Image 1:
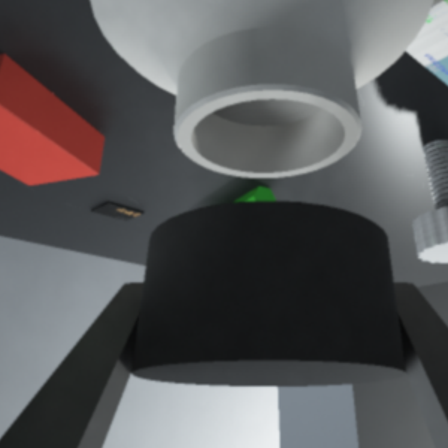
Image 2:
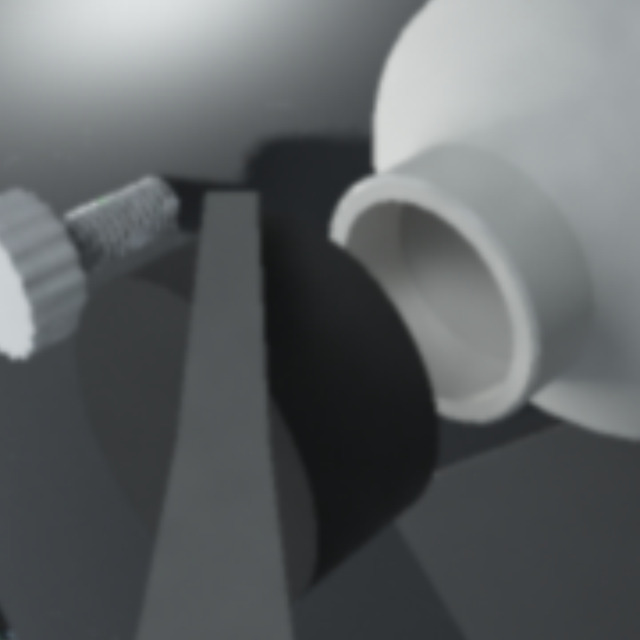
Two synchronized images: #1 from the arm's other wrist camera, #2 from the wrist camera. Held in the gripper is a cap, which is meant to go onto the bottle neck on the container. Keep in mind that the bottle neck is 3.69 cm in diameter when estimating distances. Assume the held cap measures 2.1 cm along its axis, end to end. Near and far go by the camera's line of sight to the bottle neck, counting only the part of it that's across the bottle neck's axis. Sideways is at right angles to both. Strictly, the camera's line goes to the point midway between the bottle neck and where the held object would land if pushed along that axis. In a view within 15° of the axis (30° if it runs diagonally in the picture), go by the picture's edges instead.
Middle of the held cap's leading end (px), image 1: [268, 246]
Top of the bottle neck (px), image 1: [268, 141]
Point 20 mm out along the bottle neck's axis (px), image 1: [271, 239]
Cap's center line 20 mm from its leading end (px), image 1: [268, 370]
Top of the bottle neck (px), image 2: [423, 302]
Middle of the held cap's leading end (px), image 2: [308, 364]
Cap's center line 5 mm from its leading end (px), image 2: [280, 382]
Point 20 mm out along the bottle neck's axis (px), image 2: [320, 369]
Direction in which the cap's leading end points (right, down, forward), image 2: [0.72, -0.31, 0.62]
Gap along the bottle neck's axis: 20.8 mm
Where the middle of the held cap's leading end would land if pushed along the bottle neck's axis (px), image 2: [416, 294]
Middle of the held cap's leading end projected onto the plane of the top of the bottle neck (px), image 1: [265, 144]
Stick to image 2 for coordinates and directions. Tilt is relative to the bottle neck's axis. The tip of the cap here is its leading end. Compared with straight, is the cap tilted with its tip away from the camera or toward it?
It's tilted with its tip away from the camera.
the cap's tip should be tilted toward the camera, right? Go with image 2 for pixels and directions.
yes
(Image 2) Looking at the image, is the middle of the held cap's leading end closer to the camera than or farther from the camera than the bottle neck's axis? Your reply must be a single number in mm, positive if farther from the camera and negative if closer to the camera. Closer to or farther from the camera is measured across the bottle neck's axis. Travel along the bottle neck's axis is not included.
0.4
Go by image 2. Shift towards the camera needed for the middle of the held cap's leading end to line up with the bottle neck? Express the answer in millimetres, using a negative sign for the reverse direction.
0.4
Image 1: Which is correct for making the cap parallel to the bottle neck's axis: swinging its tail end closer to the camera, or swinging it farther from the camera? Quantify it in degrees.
Farther, 2 degrees
